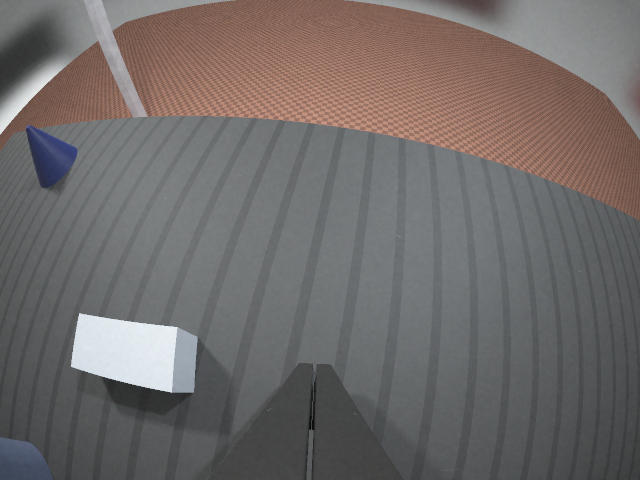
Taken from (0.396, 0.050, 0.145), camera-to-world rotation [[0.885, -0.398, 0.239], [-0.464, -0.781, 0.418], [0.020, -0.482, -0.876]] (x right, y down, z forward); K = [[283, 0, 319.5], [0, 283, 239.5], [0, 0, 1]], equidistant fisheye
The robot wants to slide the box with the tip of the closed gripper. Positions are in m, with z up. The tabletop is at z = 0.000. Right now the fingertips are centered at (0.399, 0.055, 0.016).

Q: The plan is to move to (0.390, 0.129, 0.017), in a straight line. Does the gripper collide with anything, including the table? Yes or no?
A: No

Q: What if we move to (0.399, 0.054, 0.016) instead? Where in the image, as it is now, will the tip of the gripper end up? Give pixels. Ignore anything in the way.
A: (316, 371)

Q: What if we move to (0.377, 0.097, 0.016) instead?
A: (233, 308)

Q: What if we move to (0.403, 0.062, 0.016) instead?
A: (315, 352)
